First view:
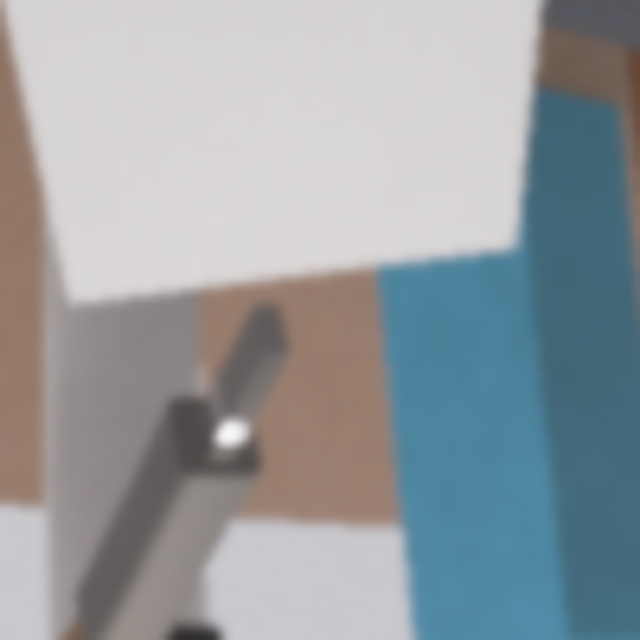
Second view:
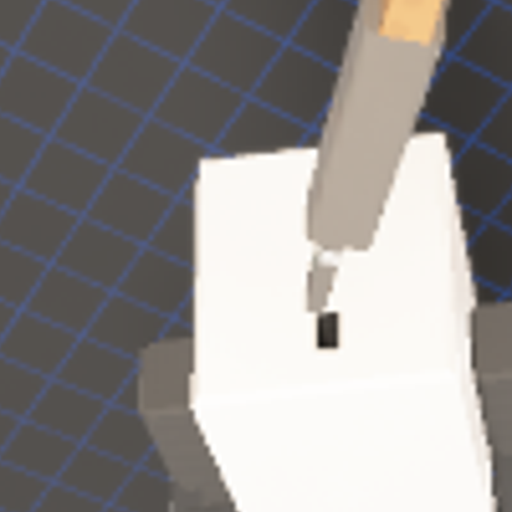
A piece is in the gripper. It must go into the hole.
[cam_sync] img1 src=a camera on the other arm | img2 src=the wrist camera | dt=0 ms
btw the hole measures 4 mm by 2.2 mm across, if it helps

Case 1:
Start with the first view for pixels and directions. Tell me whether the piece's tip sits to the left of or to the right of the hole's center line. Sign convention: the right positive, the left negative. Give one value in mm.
-0.4

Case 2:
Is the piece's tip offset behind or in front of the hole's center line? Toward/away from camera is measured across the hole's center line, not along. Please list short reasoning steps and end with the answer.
The first view: tip at (271, 328), hole at (268, 187)
The second view: tip at (314, 296), hole at (328, 331)
Let g be the gap along the axis, d the offset away from the first view's camera, and s the offset to the right in the first view
s ≈ -0.4 mm
In the first view it looks 8.1 mm out along the axis: 0.55 g - 0.83 d = 8.1
In the second view it looks 3.1 mm out along the axis: 0.57 g + 0.81 d + 0.15 s = 3.1
Solving: g = 10.0 mm, d = -3.1 mm
So: in front

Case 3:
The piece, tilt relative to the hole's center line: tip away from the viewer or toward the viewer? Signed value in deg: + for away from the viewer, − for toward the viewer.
4

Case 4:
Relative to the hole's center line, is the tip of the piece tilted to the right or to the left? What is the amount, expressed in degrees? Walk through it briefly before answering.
Tip at (271, 328)
30 mm back along its center line: (143, 572)
If it were straight, that would be at (287, 545)
The difference has a component of 144.7 px to the left
At about 14.5 px/mm, that's 144.7 / 14.5 = 10.0 mm
Its back end leans asin(10.0 / 30) = 19° that way, so its tip points to the right
So: right, 19°

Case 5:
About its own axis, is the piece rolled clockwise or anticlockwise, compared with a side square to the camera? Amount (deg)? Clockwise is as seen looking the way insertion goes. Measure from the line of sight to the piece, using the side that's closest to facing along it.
Hard to tell from this view: probably between 59° clockwise and 31° clockwise. I'd look again from closer, or from another side.
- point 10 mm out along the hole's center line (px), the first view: (274, 282)
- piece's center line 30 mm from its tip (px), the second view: (384, 75)
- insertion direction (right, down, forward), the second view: [0.14, 0.53, 0.84]
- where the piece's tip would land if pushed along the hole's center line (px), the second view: (335, 359)
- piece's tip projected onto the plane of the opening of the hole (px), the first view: (265, 236)
